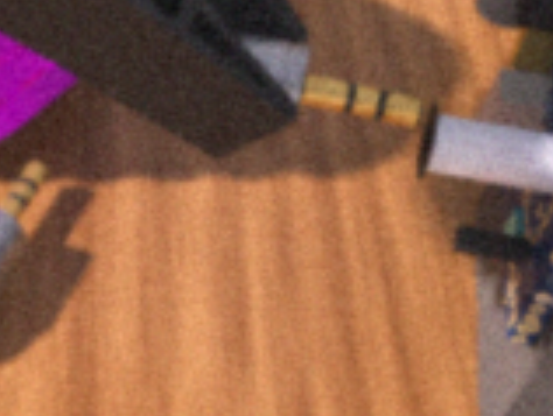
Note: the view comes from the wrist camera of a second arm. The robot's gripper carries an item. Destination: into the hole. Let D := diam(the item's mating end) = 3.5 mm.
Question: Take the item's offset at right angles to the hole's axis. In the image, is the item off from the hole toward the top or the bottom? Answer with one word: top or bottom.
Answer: top
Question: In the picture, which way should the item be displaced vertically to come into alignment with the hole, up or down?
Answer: Down
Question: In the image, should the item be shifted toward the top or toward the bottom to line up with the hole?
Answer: Toward the bottom
